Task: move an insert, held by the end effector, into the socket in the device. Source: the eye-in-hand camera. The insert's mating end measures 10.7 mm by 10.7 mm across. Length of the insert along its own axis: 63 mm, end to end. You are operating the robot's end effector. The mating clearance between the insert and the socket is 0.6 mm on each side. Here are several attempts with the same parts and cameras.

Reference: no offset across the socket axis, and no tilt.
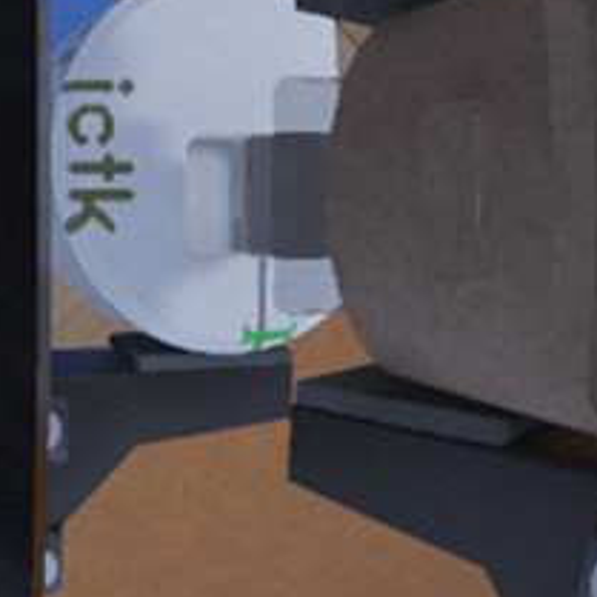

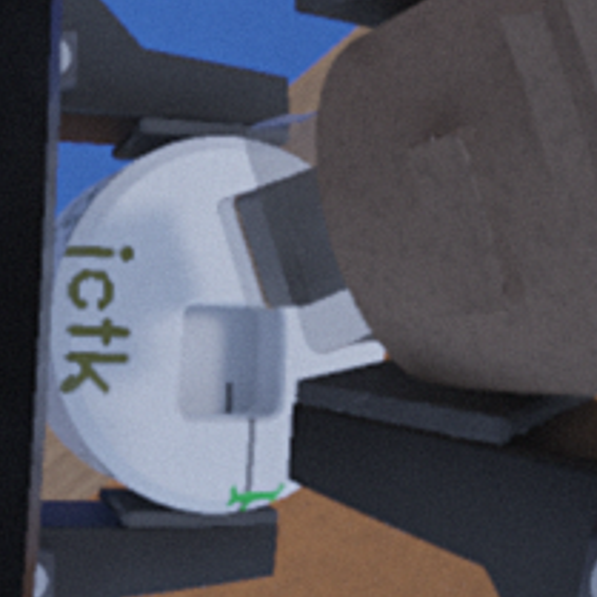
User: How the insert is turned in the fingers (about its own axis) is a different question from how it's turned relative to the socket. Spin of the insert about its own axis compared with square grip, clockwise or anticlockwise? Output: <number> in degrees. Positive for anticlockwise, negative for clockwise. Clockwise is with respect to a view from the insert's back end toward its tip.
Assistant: +16
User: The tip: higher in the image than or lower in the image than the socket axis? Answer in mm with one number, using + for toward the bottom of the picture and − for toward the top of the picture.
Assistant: -11.7
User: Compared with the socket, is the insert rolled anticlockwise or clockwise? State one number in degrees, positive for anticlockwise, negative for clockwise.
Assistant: +21

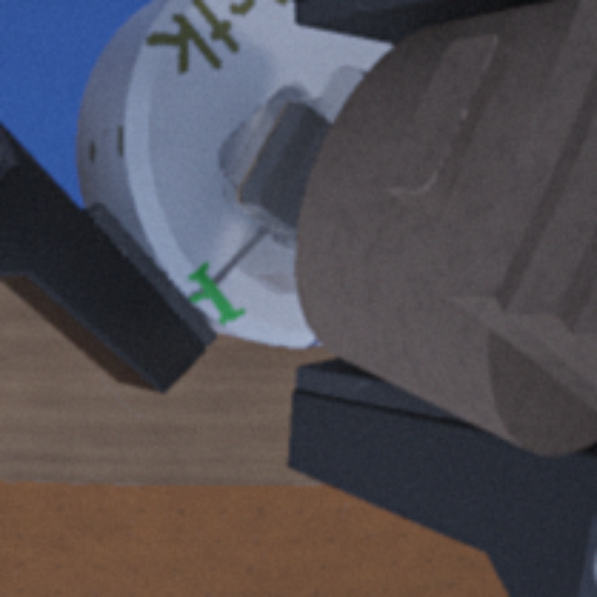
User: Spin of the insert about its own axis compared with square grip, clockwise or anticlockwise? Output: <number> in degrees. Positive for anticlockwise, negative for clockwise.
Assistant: -31
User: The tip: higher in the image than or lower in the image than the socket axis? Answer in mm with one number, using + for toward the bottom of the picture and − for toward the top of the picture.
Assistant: +1.2
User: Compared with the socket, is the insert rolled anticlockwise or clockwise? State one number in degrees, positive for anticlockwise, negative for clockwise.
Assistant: +18

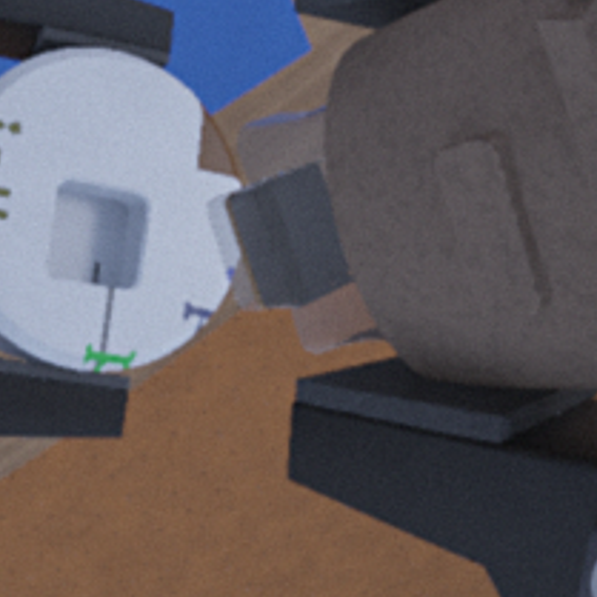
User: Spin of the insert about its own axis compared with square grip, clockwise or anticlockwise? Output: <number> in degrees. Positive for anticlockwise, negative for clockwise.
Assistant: +18
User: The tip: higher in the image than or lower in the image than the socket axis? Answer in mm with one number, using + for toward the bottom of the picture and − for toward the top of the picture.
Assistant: +4.1
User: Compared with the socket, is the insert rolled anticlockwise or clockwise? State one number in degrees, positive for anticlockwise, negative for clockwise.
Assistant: +29

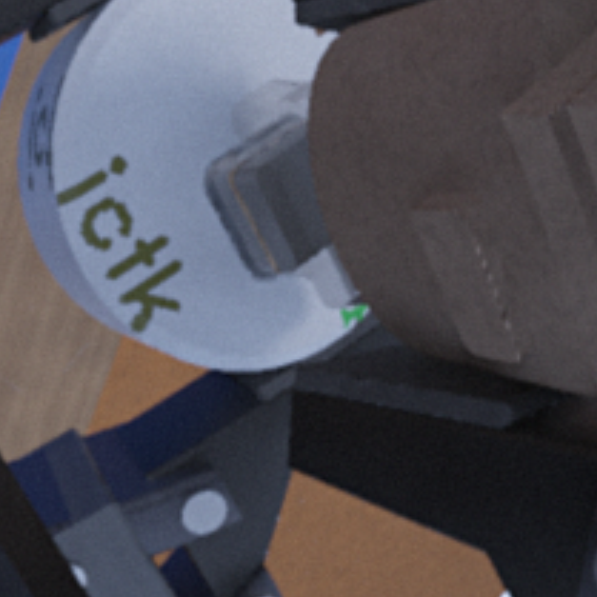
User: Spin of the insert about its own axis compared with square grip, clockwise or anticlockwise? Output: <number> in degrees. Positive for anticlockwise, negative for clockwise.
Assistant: +31
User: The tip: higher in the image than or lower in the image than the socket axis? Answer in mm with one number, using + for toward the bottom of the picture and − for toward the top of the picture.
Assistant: -0.1
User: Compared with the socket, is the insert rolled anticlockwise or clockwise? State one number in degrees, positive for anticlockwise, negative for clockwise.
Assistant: 0

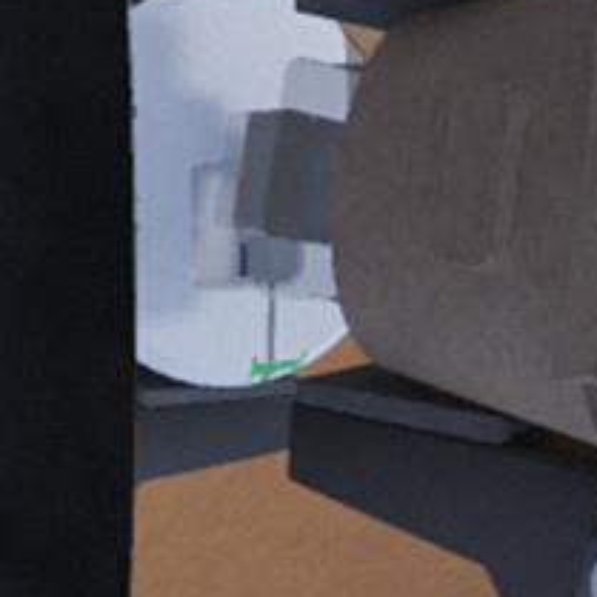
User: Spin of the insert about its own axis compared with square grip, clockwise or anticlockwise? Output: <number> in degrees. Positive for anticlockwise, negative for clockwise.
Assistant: -9
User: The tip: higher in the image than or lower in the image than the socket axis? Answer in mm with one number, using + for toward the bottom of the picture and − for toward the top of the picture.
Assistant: -4.5
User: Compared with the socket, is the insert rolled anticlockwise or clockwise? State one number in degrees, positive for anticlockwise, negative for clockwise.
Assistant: -11

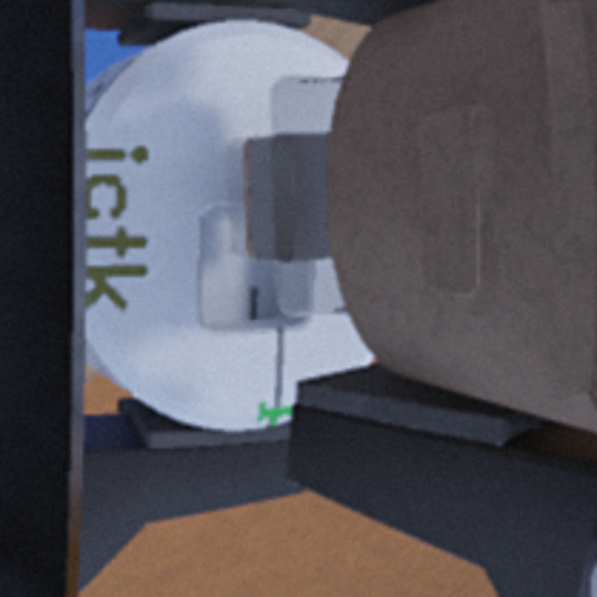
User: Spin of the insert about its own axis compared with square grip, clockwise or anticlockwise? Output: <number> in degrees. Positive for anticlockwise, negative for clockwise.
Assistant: +2
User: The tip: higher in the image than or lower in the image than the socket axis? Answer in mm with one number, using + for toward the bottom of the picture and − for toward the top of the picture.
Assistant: -6.9
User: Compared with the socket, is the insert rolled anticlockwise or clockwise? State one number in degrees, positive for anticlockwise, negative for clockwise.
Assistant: +2

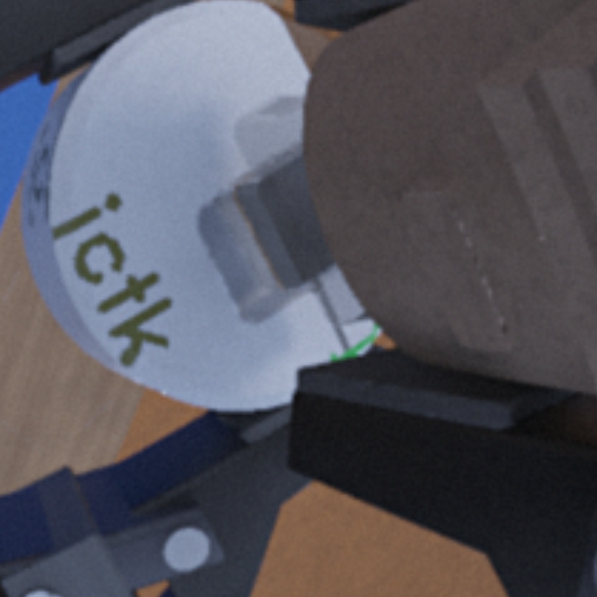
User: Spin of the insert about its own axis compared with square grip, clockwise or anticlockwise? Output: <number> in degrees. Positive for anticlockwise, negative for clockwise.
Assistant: +29
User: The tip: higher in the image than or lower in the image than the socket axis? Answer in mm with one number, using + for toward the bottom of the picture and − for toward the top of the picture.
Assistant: -2.4
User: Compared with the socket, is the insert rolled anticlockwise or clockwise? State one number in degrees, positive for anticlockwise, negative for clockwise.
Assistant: +1
